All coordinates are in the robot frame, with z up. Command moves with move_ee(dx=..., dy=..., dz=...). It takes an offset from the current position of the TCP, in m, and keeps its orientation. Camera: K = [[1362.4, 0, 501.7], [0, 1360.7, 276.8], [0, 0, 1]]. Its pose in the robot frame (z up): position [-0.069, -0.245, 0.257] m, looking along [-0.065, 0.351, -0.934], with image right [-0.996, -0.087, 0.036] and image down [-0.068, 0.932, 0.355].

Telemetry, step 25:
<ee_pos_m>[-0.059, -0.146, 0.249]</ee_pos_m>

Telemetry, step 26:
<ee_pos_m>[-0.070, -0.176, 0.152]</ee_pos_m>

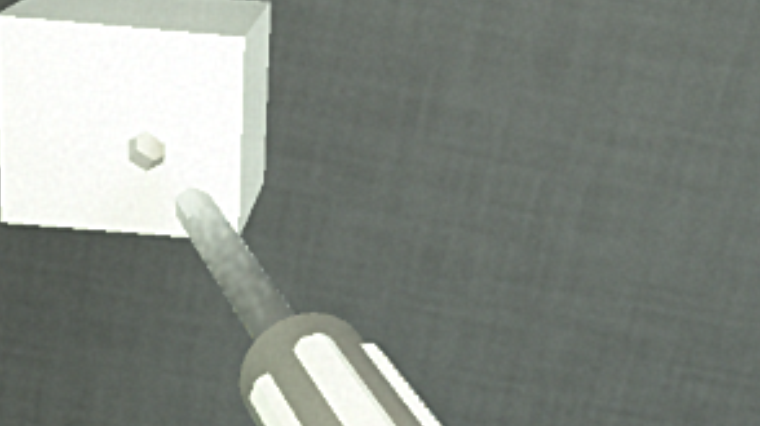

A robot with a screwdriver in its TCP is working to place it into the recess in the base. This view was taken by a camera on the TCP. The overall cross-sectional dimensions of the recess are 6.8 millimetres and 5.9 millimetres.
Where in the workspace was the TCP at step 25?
[-0.059, -0.146, 0.249]

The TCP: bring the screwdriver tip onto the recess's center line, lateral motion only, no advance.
move_ee(dx=0.012, dy=0.000, dz=0.000)

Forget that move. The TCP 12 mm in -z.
move_ee(dx=0.000, dy=0.000, dz=-0.012)
